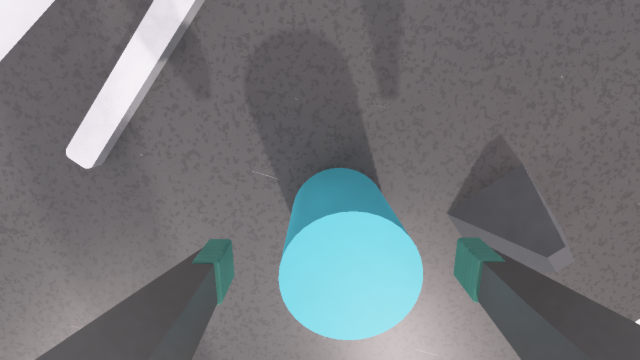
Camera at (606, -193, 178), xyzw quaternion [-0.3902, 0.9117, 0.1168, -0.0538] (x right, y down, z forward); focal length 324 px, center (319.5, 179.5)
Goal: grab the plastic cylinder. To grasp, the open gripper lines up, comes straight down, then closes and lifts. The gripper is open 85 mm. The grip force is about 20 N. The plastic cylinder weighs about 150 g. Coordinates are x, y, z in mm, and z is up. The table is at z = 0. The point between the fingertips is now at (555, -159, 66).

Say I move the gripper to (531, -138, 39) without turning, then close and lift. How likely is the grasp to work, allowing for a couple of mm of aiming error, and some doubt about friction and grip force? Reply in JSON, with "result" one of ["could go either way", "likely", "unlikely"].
{"result": "unlikely"}
